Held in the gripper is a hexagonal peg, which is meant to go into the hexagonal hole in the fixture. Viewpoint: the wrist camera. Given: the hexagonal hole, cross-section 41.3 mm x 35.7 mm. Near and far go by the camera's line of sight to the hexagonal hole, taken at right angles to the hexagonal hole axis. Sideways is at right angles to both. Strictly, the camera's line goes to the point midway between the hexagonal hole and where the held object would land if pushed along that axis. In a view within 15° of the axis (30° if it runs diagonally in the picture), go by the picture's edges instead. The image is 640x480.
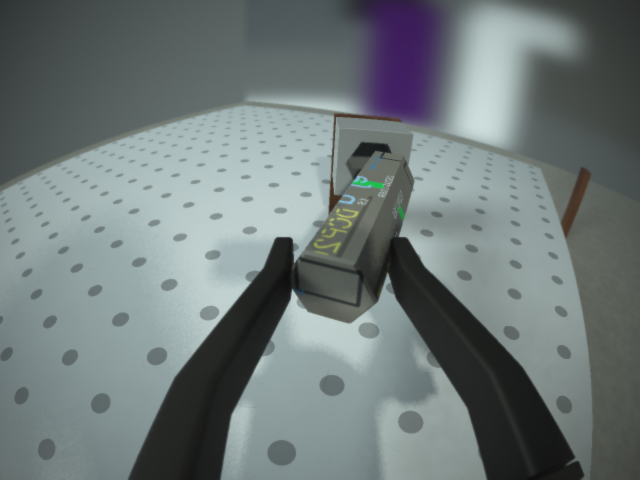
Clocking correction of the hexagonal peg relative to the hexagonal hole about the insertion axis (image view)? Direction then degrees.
CW 2 deg
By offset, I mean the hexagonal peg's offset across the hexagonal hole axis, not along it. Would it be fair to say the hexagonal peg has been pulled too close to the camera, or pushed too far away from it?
pushed
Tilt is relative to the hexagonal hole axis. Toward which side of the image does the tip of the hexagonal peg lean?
Right
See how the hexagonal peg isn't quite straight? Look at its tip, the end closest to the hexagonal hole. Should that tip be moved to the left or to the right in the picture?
Left
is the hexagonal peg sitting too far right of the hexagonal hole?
yes
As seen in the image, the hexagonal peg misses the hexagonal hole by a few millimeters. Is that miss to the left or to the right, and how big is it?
To the right, 7 mm
